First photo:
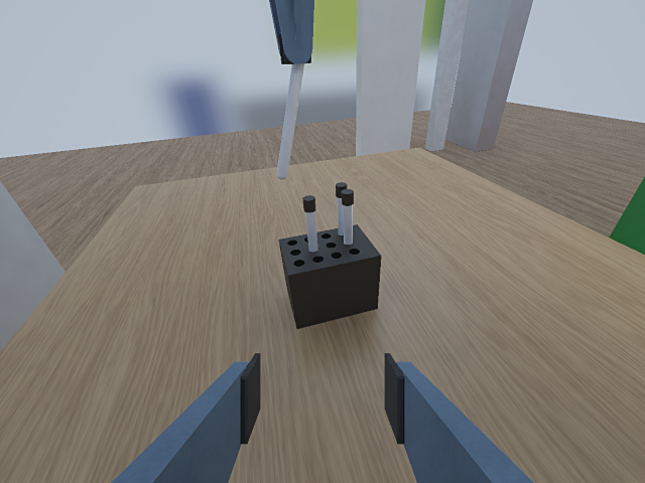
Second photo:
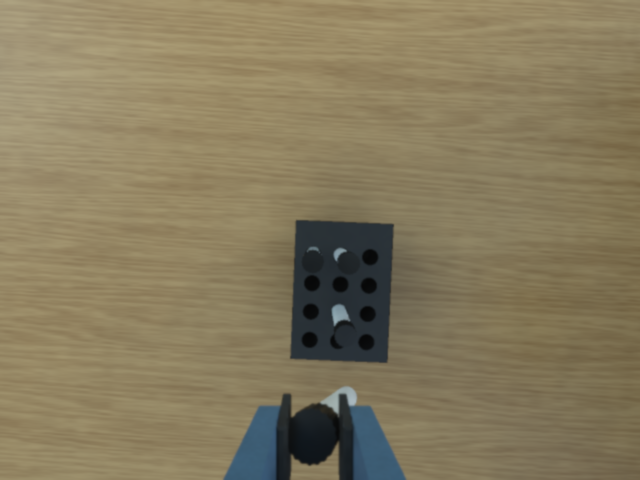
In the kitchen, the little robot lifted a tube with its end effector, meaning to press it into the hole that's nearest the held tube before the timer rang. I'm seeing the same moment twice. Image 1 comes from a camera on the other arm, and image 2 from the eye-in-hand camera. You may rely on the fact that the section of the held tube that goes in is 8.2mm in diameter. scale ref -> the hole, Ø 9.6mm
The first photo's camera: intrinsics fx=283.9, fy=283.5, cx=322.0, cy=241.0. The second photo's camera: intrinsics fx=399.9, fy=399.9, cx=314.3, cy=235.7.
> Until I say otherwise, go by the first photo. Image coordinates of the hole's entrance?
(295, 252)
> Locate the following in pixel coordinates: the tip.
(281, 179)
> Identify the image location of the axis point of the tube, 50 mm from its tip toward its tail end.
(291, 108)
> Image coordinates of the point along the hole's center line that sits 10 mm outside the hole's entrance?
(294, 243)
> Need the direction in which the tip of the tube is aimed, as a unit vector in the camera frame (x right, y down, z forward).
[-0.19, 0.93, 0.32]
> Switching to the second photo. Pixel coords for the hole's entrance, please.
(338, 341)
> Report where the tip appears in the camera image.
(347, 396)
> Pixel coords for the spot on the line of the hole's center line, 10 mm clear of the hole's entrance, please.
(339, 346)
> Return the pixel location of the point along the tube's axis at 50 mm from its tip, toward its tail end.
(333, 411)
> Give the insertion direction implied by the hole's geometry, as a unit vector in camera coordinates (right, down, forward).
[0.00, -0.02, 1.00]
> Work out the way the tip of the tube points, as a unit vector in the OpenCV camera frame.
[0.16, 0.29, 0.94]
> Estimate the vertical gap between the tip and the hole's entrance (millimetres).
69 mm
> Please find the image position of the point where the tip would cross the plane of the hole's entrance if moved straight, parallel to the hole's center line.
(337, 346)
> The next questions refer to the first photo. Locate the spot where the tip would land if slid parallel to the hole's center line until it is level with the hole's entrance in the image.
(292, 253)
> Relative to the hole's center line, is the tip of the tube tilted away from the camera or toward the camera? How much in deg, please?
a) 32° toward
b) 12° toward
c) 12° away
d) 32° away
b
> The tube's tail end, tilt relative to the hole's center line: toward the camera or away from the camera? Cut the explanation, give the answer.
away
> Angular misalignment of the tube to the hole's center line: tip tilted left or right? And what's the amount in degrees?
left, 17°
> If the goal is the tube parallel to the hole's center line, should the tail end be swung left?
yes
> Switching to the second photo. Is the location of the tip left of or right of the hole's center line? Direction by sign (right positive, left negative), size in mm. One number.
-1
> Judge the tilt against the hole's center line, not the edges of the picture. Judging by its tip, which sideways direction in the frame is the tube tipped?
Right
